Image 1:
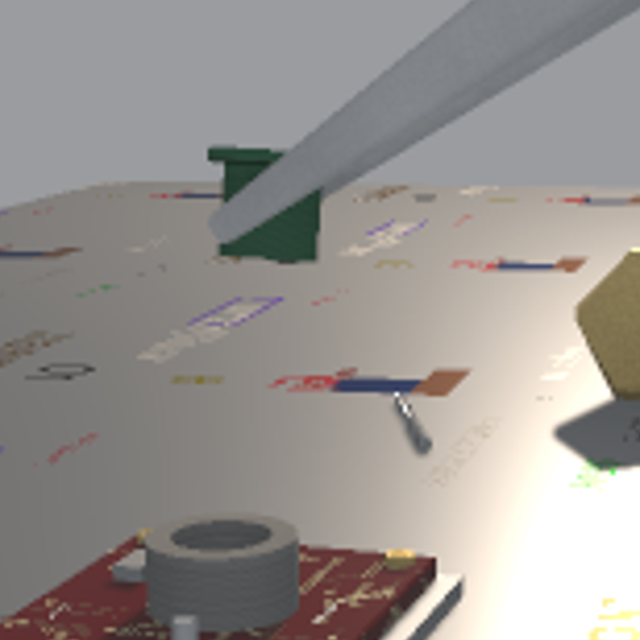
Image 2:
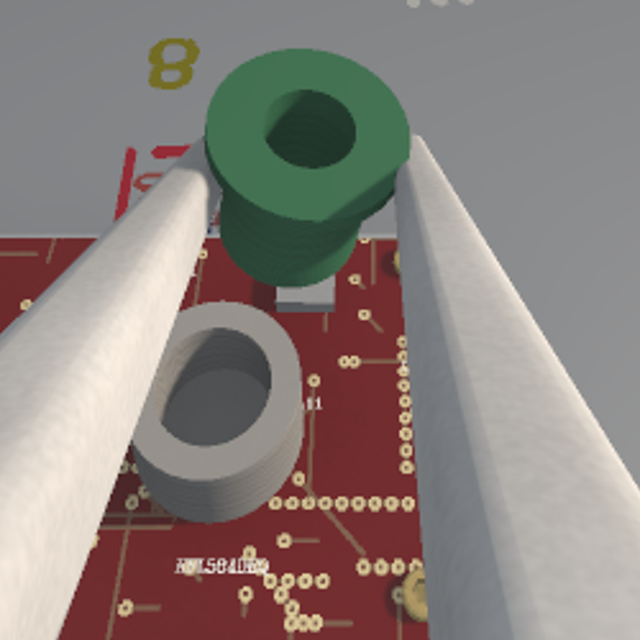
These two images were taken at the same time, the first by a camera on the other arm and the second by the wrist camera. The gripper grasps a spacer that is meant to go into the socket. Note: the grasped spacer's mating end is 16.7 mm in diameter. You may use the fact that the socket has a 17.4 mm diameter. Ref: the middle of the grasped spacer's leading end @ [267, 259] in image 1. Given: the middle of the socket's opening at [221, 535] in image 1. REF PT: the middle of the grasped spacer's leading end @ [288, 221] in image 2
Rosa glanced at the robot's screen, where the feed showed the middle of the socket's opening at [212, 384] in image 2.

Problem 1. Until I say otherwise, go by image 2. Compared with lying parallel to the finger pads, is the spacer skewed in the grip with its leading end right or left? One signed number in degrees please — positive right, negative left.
-10
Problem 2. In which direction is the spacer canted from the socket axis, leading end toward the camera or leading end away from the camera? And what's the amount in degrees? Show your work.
Leading end at [288, 221]
10 mm back along its center line: [300, 170]
If it were straight, that would be at [285, 166]
The difference has a component of 5.4 px toward the camera
At about 7.28 px/mm, that's 5.4 / 7.28 = 0.7 mm
Its upper end leans asin(0.7 / 10) = 4° that way, so its leading end points away from the camera
Answer: 4 degrees away
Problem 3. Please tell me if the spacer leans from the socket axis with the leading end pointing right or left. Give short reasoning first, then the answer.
Leading end at [288, 221]
10 mm back along its center line: [300, 170]
If it were straight, that would be at [285, 166]
The difference has a component of 14.2 px right
At about 8.88 px/mm, that's 14.2 / 8.88 = 1.6 mm
Its upper end leans asin(1.6 / 10) = 9° that way, so its leading end points left
Answer: left
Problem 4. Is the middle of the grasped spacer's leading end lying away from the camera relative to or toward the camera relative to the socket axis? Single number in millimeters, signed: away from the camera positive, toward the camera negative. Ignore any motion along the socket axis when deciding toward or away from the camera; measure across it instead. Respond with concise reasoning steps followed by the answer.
Image 2: leading end at [288, 221], socket at [212, 384]
Image 1: leading end at [267, 259], socket at [221, 535]
Let g be the gap along the axis, d the offset away from image 2's camera, and s the offset to the right in image 2
s ≈ 12.2 mm
In image 2 it looks 14.6 mm out along the axis: 0.48 g + 0.87 d - 0.06 s = 14.6
In image 1 it looks 46.5 mm out along the axis: 0.95 g + 0.06 d + 0.29 s = 46.5
Solving: g = 45.7 mm, d = -7.6 mm
Answer: -7.6
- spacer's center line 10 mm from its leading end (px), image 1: [271, 199]
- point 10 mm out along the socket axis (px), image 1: [218, 479]
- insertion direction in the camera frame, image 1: [0.02, 0.96, 0.29]
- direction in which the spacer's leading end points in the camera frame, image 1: [-0.08, 0.99, 0.14]
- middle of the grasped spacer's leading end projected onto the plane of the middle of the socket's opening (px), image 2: [301, 418]
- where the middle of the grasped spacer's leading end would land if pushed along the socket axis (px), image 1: [276, 515]
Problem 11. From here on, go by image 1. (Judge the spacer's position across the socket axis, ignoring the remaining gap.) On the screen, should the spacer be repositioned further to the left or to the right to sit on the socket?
It should be repositioned further to the left.
